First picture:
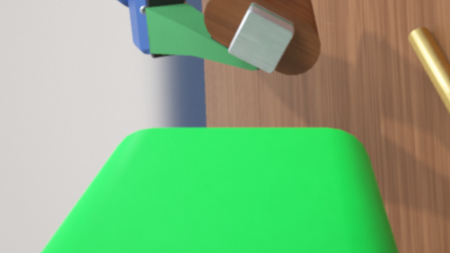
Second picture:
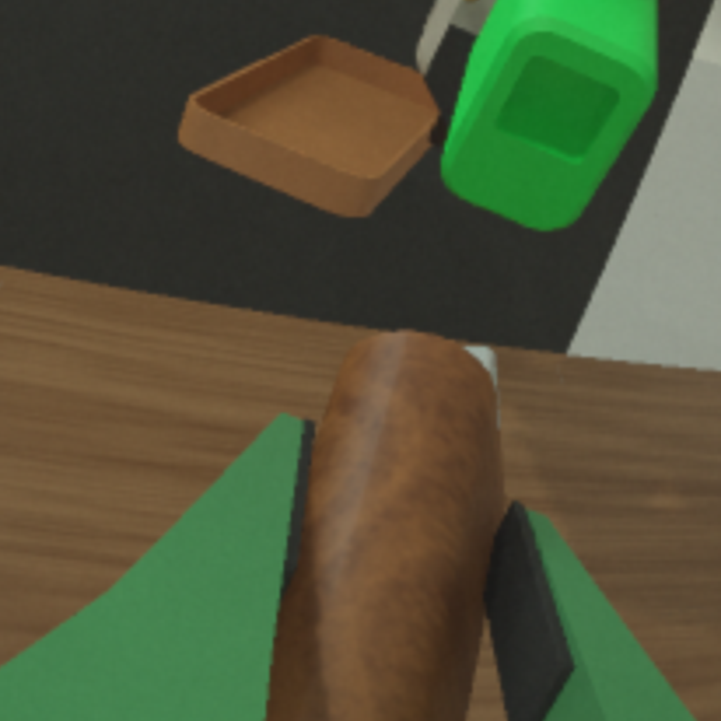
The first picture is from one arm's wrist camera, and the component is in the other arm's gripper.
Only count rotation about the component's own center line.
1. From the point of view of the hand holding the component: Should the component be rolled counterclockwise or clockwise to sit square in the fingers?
Clockwise

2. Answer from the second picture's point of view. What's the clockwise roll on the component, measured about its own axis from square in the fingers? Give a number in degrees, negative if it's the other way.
-28.0

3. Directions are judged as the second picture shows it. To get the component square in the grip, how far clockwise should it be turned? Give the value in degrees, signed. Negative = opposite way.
28.0

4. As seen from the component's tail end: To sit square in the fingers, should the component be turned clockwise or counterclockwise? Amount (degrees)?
Clockwise, 28.0°
